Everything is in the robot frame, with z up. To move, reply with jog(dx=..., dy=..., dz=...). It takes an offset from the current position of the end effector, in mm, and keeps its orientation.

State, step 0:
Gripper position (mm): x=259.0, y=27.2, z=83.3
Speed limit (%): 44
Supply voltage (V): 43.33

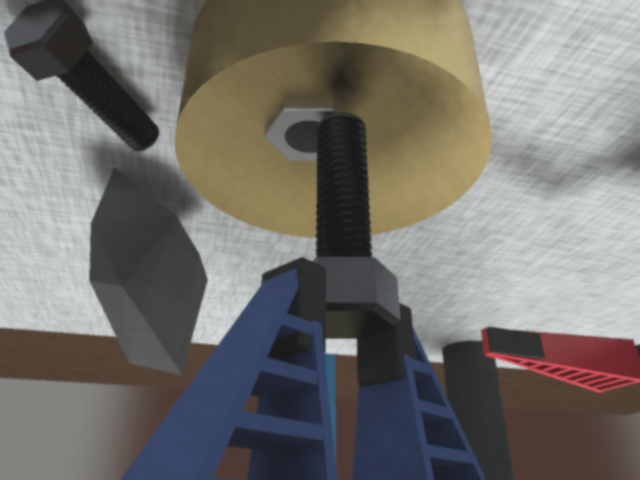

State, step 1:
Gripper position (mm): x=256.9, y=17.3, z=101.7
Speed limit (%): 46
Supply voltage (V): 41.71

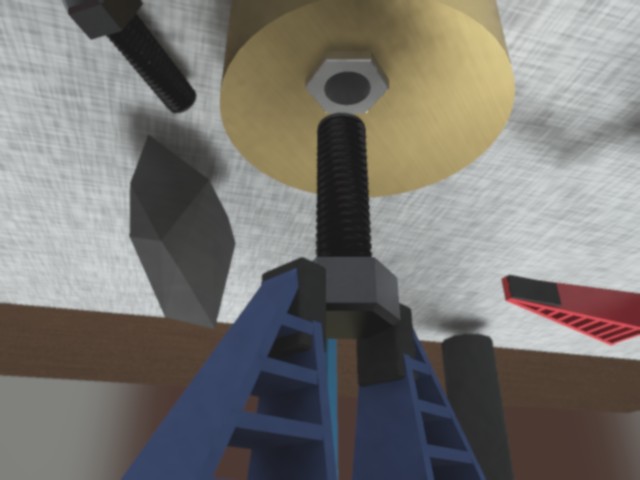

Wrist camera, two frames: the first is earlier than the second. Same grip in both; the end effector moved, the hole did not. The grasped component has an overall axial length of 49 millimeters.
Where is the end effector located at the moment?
x=256.9, y=17.3, z=101.7
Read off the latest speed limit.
46%
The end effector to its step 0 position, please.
jog(dx=2.1, dy=9.9, dz=-18.4)
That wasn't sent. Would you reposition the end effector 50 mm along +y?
jog(dx=0.0, dy=50.0, dz=0.0)
